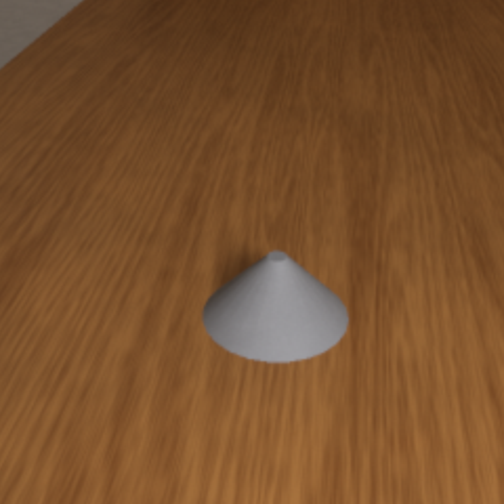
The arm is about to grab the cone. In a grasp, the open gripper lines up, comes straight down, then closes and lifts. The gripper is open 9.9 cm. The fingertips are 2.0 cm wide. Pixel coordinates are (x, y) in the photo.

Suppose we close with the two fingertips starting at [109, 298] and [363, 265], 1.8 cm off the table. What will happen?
It slips out of the fingers as they lift.
